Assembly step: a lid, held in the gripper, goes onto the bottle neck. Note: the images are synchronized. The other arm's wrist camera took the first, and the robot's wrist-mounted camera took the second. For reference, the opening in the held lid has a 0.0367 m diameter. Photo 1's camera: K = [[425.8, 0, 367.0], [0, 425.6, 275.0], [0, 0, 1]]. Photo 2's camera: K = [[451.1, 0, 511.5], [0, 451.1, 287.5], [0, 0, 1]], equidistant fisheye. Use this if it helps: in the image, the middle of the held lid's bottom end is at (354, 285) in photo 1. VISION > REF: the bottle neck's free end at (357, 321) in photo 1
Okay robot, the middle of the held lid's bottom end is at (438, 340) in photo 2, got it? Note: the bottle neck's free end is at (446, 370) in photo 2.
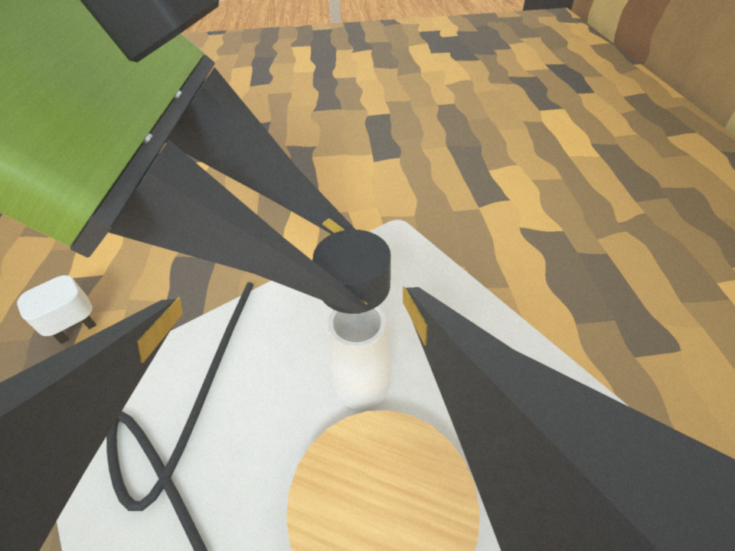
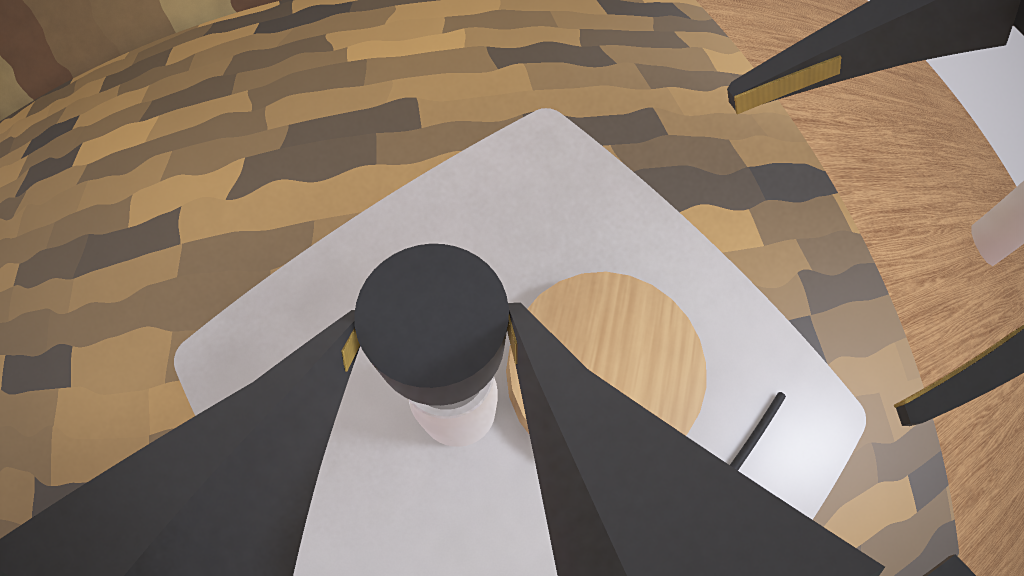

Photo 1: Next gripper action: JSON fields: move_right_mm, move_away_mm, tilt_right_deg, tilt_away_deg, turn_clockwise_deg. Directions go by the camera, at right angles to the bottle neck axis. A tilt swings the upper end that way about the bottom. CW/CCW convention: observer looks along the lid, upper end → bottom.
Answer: {"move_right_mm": 0.0, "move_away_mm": 0.1, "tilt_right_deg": 0, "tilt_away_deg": 0, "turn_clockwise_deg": 0}
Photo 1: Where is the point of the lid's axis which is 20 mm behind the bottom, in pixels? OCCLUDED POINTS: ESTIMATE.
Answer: (352, 259)
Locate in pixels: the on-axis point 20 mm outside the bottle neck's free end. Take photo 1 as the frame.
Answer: (355, 301)
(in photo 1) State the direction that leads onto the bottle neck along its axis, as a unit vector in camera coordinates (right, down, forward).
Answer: [0.03, 0.67, 0.74]
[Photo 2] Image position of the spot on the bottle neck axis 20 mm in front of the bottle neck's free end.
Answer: (441, 355)
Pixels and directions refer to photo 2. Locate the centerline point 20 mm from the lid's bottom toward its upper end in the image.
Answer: (431, 315)
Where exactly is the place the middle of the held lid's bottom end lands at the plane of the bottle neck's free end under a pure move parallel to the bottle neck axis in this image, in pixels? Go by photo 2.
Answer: (446, 370)
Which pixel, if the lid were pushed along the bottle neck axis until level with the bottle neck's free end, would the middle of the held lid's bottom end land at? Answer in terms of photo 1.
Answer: (357, 322)
